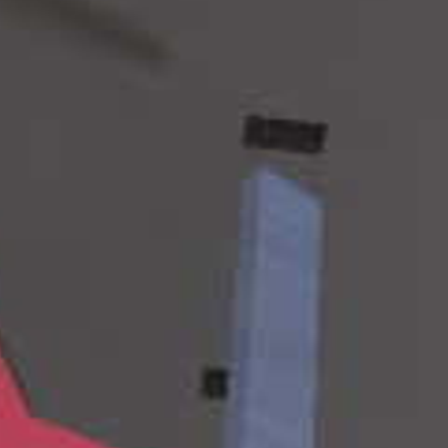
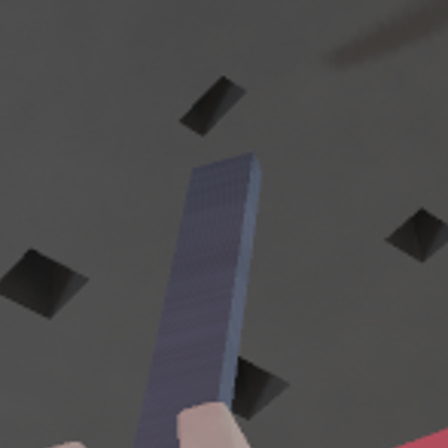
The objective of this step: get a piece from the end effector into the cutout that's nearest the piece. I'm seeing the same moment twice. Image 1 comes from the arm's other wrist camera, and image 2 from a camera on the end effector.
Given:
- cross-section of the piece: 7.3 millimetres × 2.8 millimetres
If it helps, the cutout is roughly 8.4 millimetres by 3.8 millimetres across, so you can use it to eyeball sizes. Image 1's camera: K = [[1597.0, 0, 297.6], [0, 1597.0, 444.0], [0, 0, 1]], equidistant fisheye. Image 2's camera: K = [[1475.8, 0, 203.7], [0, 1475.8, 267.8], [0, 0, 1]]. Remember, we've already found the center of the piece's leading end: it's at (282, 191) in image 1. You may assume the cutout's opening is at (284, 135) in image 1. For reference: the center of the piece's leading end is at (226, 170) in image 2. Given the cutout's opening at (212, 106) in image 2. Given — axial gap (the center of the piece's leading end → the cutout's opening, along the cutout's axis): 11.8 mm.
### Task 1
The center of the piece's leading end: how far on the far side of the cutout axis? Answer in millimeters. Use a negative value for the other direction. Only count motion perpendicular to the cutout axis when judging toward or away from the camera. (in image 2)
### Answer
0.1
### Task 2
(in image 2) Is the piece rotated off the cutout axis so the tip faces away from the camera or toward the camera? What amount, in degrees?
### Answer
Away, 9.5°
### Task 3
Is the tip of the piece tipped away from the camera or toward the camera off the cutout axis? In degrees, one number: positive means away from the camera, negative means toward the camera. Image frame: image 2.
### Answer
9.5
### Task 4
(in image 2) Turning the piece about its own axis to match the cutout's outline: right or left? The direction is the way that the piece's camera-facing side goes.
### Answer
Left
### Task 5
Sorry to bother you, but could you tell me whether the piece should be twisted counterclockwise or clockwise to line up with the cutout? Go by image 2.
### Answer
Counterclockwise
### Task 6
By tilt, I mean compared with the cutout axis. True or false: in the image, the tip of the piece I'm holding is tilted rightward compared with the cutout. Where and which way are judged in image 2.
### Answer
True
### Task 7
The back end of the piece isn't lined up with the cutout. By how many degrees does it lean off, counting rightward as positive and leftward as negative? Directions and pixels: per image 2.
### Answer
-7.2°
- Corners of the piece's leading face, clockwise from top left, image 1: (243, 181), (262, 165), (321, 201), (302, 216)
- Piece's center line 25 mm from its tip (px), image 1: (271, 398)
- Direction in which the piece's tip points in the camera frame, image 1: [0.03, -0.81, 0.58]
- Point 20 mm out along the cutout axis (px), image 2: (220, 218)
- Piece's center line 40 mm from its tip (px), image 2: (188, 396)
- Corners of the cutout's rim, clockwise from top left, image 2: (222, 75), (247, 91), (203, 136), (177, 121)
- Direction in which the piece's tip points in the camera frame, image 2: [0.10, -0.56, 0.82]
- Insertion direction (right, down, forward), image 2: [-0.04, -0.68, 0.73]
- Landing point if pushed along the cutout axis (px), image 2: (222, 106)
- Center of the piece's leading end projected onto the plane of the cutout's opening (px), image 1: (279, 127)
